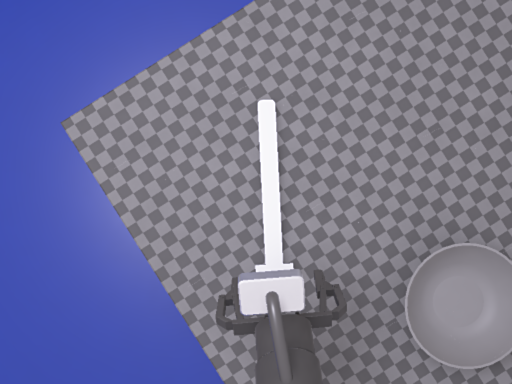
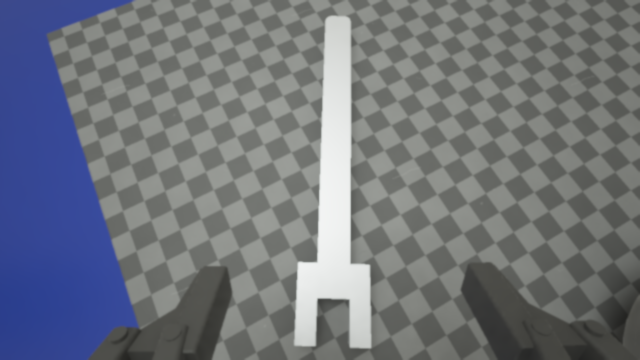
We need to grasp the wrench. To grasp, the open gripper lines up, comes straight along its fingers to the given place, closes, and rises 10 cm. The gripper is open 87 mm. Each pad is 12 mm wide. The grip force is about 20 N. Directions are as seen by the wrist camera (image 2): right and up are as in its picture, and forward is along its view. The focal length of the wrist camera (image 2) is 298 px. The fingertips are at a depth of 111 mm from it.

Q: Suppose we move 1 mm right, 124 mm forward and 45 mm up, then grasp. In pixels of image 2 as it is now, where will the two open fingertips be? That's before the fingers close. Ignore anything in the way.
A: (278, 170) and (388, 168)

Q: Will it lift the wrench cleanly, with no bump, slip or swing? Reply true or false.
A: true

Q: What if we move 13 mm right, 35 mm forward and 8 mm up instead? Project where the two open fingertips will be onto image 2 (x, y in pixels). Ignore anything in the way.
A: (279, 240) and (456, 238)

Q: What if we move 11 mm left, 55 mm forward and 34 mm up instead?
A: (240, 185) and (396, 183)

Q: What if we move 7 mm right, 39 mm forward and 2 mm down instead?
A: (267, 258) and (439, 256)

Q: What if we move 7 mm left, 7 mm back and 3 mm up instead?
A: (204, 276) and (452, 273)
